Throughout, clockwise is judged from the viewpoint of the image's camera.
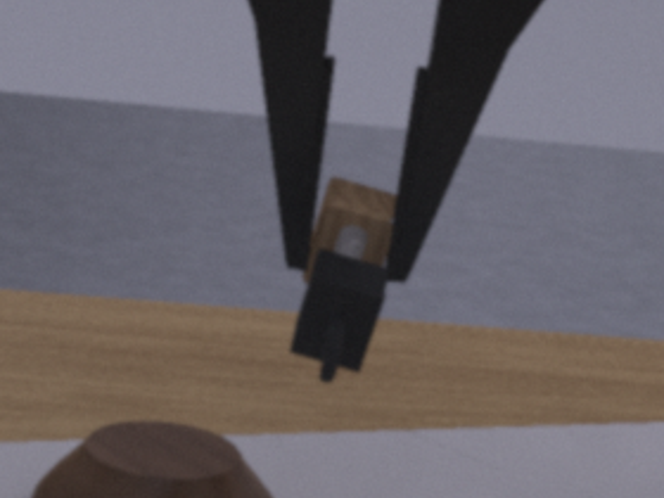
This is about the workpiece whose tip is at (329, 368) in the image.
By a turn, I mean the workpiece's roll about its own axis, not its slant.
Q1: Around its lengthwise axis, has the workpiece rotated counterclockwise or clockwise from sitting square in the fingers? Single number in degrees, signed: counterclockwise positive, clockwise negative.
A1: -9
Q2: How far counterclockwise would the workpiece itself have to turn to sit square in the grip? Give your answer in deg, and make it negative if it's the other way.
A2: +9
